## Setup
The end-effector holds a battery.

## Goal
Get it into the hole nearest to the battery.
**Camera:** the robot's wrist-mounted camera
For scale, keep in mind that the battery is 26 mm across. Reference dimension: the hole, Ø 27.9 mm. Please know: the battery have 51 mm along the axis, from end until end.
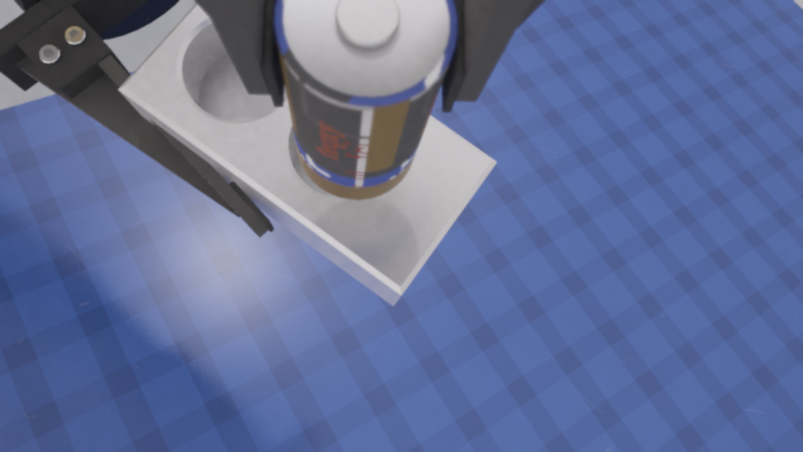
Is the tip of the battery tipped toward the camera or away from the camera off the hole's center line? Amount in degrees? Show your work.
Tip at x=356, y=143
50 mm back along its center line: x=367, y=19
If it were straight, that would be at x=355, y=25
The difference has a component of 6.1 px away from the camera
At about 6.52 px/mm, that's 6.1 / 6.52 = 0.9 mm
Its tail end leans asin(0.9 / 50) = 1° that way, so its tip points toward the camera
Answer: 1° toward

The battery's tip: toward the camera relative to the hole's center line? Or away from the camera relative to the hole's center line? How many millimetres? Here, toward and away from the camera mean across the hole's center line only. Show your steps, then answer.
Tip at x=356, y=143, hole at x=345, y=142
Gap along the axis ≈ 15.6 mm
Pushed straight in, it lands at x=356, y=164
Its miss has a component of 22.0 px toward the camera
Scale that way ≈ 3.93 px/mm
Offset = 22.0 / 3.93 = 5.6 mm
Answer: 5.6 mm toward

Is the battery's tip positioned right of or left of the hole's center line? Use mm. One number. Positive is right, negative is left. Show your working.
Tip at x=356, y=143, hole at x=345, y=142
Gap along the axis ≈ 15.6 mm
Pushed straight in, it lands at x=356, y=164
Its miss has a component of 10.6 px right
Scale that way ≈ 4.12 px/mm
Offset = 10.6 / 4.12 = 2.6 mm
Answer: 2.6

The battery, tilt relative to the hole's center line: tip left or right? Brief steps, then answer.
Tip at x=356, y=143
50 mm back along its center line: x=367, y=19
If it were straight, that would be at x=355, y=25
The difference has a component of 12.1 px right
At about 7.13 px/mm, that's 12.1 / 7.13 = 1.7 mm
Its tail end leans asin(1.7 / 50) = 2° that way, so its tip points left
Answer: Left

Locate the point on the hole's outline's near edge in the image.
x=347, y=197

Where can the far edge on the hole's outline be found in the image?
x=343, y=89

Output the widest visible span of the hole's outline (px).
114

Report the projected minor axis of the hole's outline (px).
108

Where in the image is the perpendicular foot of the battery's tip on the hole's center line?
x=344, y=119
